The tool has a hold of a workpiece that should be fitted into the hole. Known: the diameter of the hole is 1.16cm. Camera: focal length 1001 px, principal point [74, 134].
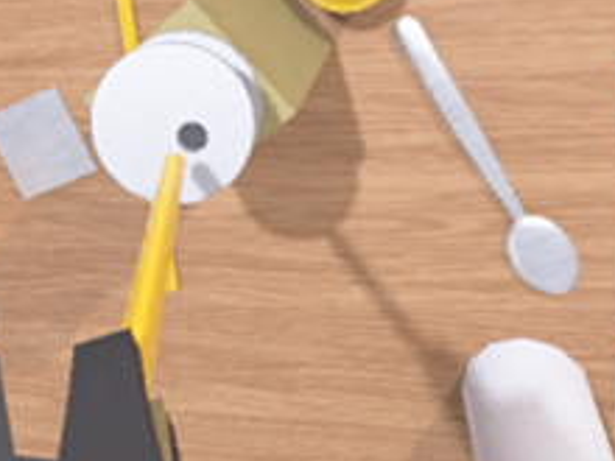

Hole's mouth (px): [192, 137]
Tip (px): [174, 162]
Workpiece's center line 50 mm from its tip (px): [164, 212]
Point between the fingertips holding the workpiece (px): [124, 382]
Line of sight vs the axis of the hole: 15.2°
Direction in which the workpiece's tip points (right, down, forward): [0.15, -0.25, 0.96]

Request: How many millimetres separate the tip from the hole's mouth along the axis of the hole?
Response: Unclear at this size: probably 4 to 40 mm. A closer look would settle it.
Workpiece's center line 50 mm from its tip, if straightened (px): [145, 205]
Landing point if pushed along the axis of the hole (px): [185, 147]

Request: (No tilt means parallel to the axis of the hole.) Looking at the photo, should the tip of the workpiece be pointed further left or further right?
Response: It should be pointed further right.

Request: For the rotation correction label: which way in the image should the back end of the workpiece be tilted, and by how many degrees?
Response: Left, 6.3°

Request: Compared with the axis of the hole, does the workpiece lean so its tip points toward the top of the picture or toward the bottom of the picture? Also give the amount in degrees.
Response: Up, 1.9°

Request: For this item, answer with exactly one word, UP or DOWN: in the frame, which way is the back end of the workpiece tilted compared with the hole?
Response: DOWN

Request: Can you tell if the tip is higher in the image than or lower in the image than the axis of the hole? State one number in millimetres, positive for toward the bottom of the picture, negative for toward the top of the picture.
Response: 3.7

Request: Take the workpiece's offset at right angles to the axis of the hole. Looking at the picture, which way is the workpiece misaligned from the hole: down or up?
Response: Down
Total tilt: 6.6°
